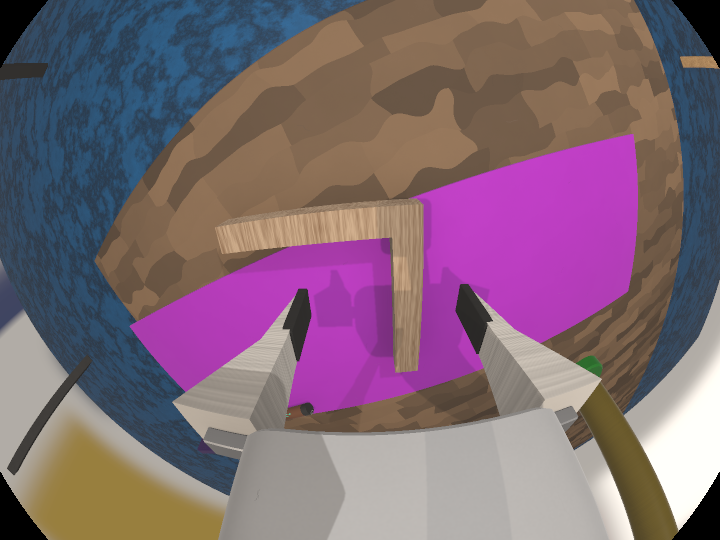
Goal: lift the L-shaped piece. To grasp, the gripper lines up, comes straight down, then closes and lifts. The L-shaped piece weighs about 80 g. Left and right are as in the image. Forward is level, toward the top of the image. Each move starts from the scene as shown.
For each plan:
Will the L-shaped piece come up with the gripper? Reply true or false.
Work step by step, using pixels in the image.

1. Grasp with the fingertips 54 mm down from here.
Open fingertips: (323, 262) and (434, 259)
Their height above the table: 14 mm
Way in: clear.
The fingers overlap it by 8 mm from their tips.
Width at the pads: 21 mm
Once gripped, the pads press on it head-on.
Weight: about 80 g
Center of mass: (361, 267), 34 mm horizontally from the middle of where it's gripped
The pads can hold that.
Answer: true

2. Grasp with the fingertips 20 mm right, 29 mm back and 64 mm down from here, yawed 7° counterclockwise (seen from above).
Open fingertips: (351, 294) and (449, 281)
Their height above the table: 4 mm
Way in: clear.
The fingers overlap it by 18 mm from their tips.
Width at the pads: 22 mm
Once gripped, the pads press on it head-on.
Weight: about 80 g
Center of mass: (361, 267), 41 mm horizontally from the middle of where it's gripped
The pads can hold that.
Answer: true

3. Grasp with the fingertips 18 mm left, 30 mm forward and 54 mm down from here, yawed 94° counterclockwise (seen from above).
Open fingertips: (347, 160) and (359, 273)
Their height above the table: 14 mm
Way in: clear.
The fingers overlap it by 8 mm from their tips.
Width at the pads: 20 mm
Once gripped, the pads press on it head-on.
Weight: about 80 g
Center of mass: (361, 267), 36 mm horizontally from the middle of where it's gripped
The pads can hold that.
Answer: true

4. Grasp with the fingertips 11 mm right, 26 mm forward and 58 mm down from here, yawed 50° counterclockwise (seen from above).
Open fingertips: (360, 265) and (434, 181)
Their height above the table: 10 mm
Way in: clear.
The fingers overlap it by 12 mm from their tips.
Width at the pads: 38 mm
Once gripped, the pads press on it about 20° from head-on.
Weight: about 80 g
Center of mass: (361, 267), 45 mm horizontally from the middle of where it's gripped
The pads can hold that.
Answer: true

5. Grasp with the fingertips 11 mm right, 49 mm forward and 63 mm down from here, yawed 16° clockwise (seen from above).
Open fingertips: (339, 177) and (449, 208)
Their height above the table: 6 mm
Way in: clear.
The fingers overlap it by 16 mm from their tips.
They meet a corner or a slope.
That's too steep for friction to hold.
Answer: false

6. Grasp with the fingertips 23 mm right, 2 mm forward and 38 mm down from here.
Open fingertips: (353, 268) and (470, 266)
Their height above the table: 30 mm
Way in: clear.
Between the pads: nothing. They close 8 mm short of it.
Answer: false
